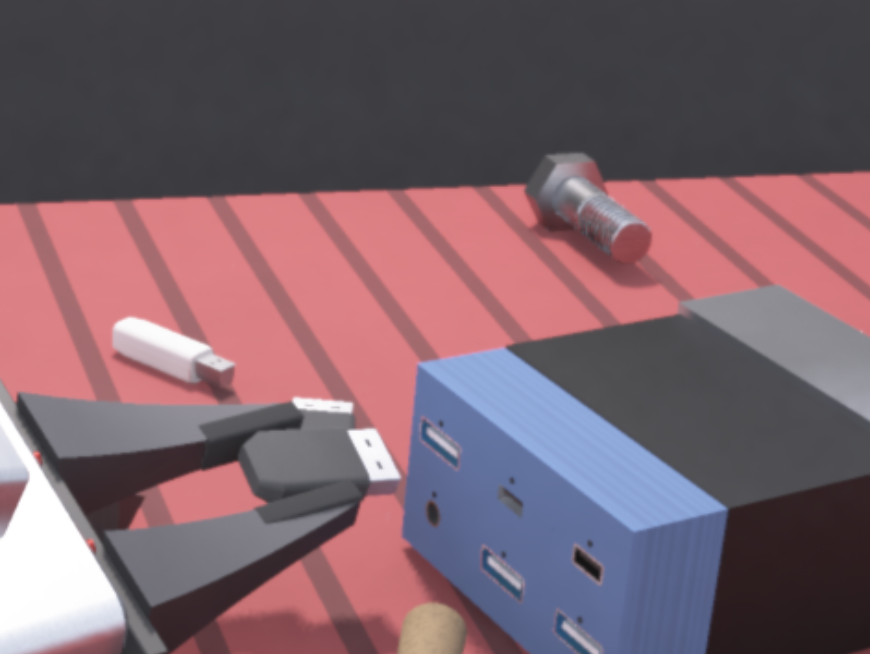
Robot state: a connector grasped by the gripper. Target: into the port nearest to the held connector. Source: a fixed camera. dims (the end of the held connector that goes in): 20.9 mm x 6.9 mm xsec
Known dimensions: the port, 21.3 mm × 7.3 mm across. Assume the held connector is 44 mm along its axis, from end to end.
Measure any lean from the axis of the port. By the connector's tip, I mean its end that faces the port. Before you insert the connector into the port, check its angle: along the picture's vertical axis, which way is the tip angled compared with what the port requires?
Down
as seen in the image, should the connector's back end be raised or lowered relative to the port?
it should be lowered.
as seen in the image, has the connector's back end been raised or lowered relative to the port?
it's been raised.
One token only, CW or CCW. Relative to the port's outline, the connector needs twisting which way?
CCW
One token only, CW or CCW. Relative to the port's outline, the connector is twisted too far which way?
CW
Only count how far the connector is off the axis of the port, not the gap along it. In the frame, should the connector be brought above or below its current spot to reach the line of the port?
Above
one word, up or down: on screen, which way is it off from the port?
down
